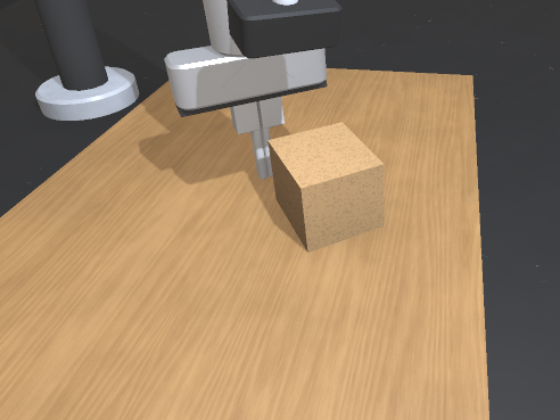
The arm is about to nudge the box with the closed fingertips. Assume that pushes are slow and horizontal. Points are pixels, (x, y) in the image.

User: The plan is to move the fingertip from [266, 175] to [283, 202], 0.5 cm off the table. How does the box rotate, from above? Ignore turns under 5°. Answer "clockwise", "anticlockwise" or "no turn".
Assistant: anticlockwise
